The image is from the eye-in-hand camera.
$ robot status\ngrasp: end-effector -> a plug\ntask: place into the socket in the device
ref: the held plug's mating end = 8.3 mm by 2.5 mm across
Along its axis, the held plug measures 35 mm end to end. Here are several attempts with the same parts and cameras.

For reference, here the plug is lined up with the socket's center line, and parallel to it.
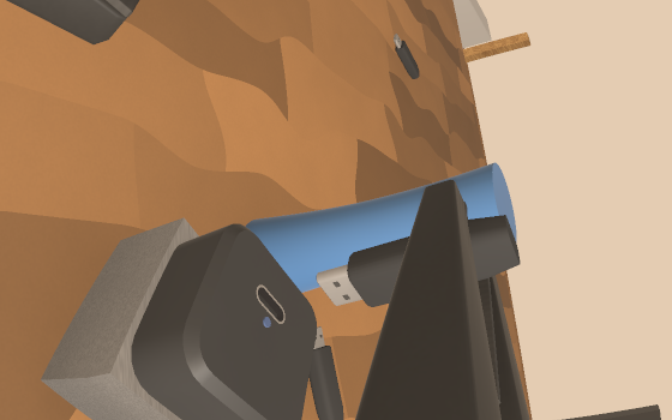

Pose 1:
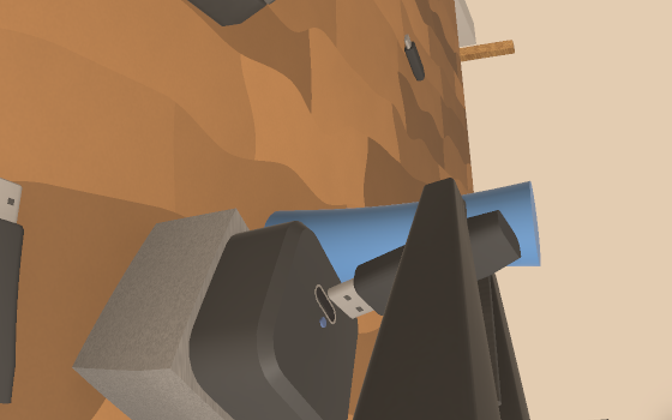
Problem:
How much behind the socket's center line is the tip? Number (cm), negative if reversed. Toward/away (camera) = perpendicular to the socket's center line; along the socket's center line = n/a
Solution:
-0.1
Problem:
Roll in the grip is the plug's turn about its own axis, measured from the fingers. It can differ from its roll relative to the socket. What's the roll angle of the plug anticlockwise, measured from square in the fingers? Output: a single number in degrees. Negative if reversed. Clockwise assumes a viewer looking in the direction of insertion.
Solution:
0
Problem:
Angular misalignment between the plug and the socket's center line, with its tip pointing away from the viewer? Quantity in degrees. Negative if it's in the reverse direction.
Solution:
12
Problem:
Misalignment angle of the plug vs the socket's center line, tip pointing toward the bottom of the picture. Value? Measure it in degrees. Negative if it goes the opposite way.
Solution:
11
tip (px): [340, 304]
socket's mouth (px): [325, 304]

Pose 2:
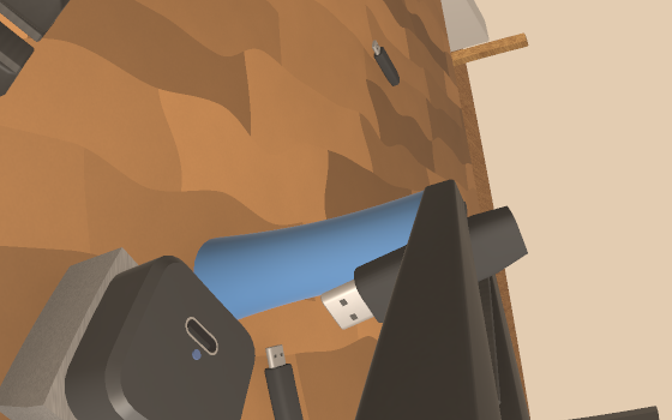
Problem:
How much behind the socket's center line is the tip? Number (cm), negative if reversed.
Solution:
0.3
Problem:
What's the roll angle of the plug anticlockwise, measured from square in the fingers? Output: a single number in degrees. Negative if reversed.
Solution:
-6
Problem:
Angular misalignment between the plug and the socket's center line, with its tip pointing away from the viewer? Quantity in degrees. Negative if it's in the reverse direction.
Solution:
-9
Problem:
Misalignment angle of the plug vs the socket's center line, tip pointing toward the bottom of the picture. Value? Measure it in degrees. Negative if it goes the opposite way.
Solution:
9
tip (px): [331, 312]
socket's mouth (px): [202, 336]

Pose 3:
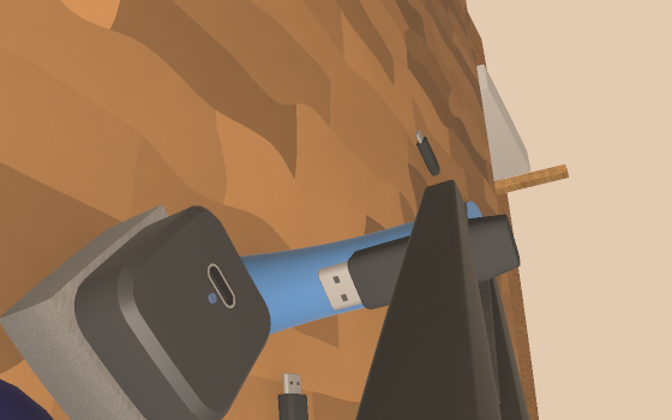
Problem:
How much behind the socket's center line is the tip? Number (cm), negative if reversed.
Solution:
0.3
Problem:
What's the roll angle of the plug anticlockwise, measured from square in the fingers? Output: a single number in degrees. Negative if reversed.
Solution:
-24
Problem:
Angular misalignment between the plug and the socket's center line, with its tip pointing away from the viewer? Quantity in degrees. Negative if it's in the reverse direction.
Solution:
0
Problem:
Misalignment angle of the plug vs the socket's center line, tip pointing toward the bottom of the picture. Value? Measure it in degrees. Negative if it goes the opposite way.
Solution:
0
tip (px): [327, 290]
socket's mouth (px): [221, 286]

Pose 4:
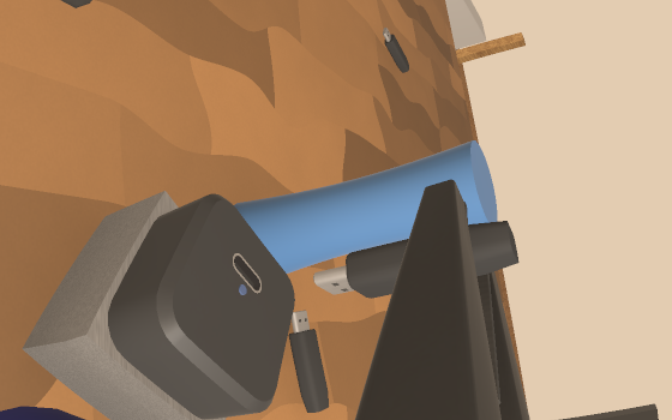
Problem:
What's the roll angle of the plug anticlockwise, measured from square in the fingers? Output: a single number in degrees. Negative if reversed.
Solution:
25
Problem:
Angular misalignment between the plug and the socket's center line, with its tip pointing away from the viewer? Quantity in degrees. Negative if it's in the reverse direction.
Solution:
0
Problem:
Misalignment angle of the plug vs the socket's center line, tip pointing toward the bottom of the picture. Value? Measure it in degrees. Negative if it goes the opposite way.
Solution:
-3
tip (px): [324, 284]
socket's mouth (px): [247, 273]
